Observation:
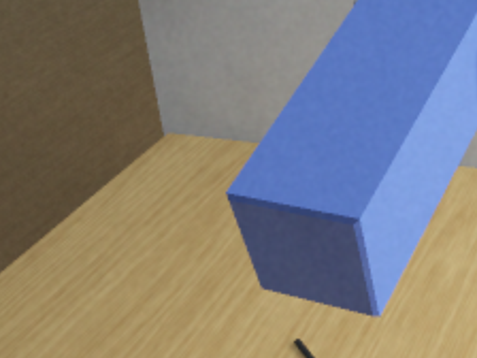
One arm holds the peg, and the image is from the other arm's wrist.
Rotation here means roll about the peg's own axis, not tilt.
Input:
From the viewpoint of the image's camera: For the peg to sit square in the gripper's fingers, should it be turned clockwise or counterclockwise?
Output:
Clockwise
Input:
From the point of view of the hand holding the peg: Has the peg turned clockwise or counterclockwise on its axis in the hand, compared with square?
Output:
Clockwise
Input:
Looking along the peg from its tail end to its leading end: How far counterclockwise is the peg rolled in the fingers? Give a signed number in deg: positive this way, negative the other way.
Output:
-4
